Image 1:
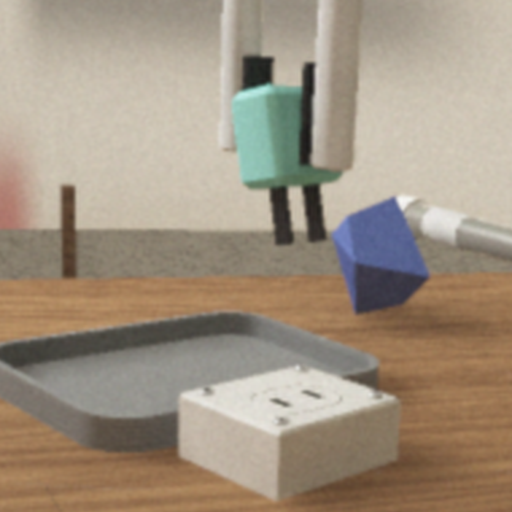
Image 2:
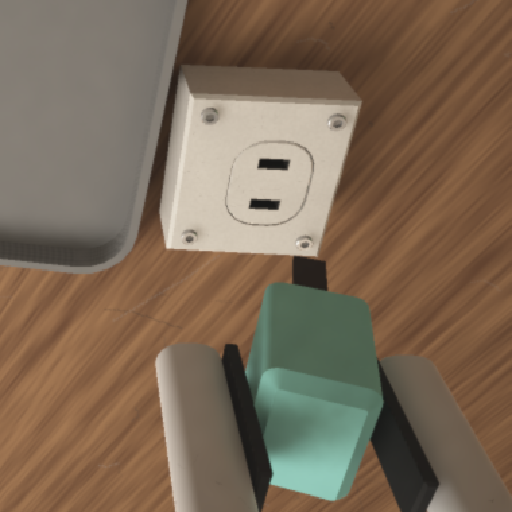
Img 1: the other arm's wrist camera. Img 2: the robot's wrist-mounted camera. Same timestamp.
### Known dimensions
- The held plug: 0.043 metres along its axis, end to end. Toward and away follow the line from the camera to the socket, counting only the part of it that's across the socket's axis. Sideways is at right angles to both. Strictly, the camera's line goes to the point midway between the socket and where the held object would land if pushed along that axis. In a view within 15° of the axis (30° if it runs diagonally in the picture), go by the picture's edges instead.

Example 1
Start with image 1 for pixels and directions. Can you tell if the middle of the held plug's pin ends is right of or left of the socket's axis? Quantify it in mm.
left, 0.7 mm
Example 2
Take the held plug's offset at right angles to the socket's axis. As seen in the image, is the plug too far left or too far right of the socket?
Too far left
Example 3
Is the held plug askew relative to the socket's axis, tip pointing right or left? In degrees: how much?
right, 10°
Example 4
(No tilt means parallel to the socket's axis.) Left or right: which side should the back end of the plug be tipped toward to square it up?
Right
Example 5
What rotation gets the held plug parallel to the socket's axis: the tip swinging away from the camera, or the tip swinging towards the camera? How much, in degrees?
away, 11°
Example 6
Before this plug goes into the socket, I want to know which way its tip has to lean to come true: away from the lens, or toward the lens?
Away from the lens
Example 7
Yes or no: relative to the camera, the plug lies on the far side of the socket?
Yes
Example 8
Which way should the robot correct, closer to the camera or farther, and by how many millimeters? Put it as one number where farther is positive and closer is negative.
-5.2 mm
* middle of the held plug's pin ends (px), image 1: (301, 243)
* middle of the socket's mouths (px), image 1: (296, 398)
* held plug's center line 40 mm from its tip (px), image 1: (284, 102)
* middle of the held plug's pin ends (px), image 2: (302, 284)
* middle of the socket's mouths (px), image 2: (269, 184)
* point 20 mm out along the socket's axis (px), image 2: (288, 228)
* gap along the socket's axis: 45.1 mm
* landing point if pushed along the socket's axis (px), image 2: (255, 174)
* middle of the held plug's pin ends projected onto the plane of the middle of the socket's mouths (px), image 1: (294, 392)
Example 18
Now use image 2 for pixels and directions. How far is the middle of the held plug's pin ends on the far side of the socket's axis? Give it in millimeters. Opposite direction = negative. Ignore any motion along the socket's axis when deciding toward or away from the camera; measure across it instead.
-4.7
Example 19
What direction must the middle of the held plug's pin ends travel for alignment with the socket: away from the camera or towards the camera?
away
